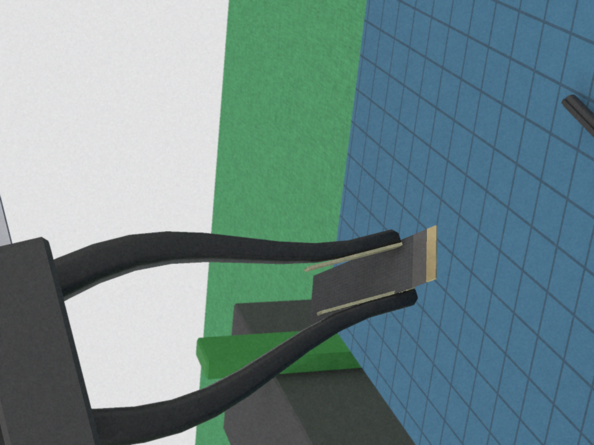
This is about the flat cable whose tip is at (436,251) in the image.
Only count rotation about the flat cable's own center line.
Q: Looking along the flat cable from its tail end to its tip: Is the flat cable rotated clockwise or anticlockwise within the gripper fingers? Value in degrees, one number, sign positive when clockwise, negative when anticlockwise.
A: -30.4

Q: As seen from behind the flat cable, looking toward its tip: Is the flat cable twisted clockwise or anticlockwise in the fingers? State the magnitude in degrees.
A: Anticlockwise, 30.4 deg

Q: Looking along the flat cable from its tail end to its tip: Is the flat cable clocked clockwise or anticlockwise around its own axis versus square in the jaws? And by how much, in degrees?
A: Anticlockwise, 30.4 deg
